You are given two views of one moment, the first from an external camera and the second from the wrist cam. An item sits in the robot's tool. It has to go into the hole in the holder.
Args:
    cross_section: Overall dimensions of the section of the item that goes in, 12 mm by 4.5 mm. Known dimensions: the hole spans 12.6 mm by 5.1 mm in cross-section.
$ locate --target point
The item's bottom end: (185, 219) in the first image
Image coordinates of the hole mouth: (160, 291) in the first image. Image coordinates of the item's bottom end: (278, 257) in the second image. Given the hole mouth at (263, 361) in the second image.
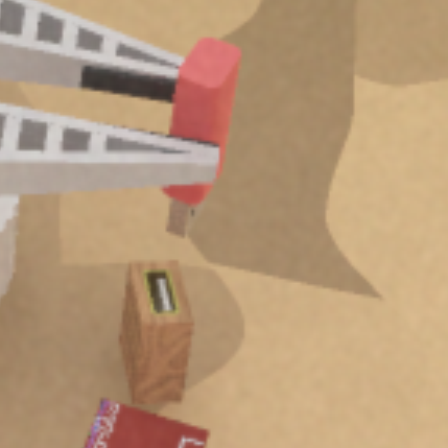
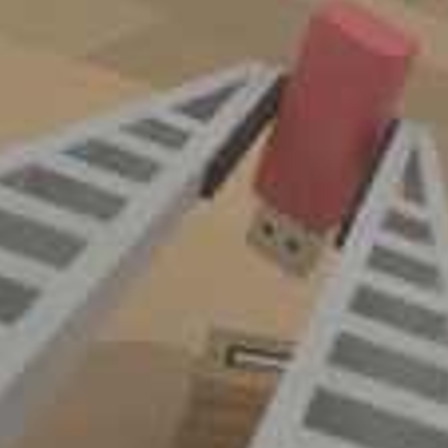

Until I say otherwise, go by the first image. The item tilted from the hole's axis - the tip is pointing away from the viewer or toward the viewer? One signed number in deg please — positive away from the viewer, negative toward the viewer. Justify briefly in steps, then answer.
Tip at (185, 219)
30 mm back along its center line: (200, 119)
If it were straight, that would be at (199, 120)
The difference has a component of 0.4 px away from the viewer
At about 3.02 px/mm, that's 0.4 / 3.02 = 0.1 mm
Its upper end leans asin(0.1 / 30) = 0° that way
Final answer: 0

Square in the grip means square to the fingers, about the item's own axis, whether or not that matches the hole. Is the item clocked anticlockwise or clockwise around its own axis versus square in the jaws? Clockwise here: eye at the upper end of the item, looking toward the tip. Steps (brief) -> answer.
Across its tip, its midline runs from (176, 215) to (194, 223)
Square in the fingers, that would run from (175, 217) to (195, 220)
So it's rolled about 20° clockwise
Final answer: clockwise

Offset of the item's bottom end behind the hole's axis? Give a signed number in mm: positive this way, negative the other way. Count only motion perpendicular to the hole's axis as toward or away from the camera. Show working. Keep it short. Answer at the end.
The first image: tip at (185, 219), hole at (160, 291)
The second image: tip at (278, 257), hole at (263, 361)
Let g be the gap along the axis, d the offset away from the first image's camera, and s the offset to the right in the first image
s ≈ 3.2 mm
In the first image it looks 16.8 mm out along the axis: 0.7 g + 0.72 d = 16.8
In the second image it looks -4.1 mm across the axis (right is positive): -0.99 d + 0.1 s = -4.1
Solving: g = 19.4 mm, d = 4.5 mm
Final answer: 4.5

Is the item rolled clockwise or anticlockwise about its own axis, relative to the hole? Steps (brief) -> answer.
Across its tip, its midline runs from (176, 215) to (194, 223)
Matched to the hole, that would run from (175, 219) to (194, 219)
So it's rolled about 34° clockwise
Final answer: clockwise

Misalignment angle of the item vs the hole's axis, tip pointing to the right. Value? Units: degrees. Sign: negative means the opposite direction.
-1
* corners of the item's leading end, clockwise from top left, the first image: (186, 199), (204, 207), (184, 239), (165, 231)
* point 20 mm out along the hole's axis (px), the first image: (169, 229)
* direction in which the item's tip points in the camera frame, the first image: [-0.04, 0.84, 0.54]
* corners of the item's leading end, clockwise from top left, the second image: (242, 244), (259, 233), (314, 270), (298, 282)
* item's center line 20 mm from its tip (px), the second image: (314, 164)
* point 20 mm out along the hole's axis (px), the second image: (297, 276)
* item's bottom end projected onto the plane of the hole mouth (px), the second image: (246, 339)
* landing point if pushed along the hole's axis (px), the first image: (176, 280)

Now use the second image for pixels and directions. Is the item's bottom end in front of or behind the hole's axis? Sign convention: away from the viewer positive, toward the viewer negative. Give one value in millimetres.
3.7

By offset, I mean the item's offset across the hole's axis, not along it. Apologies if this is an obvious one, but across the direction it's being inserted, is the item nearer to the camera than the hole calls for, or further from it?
further
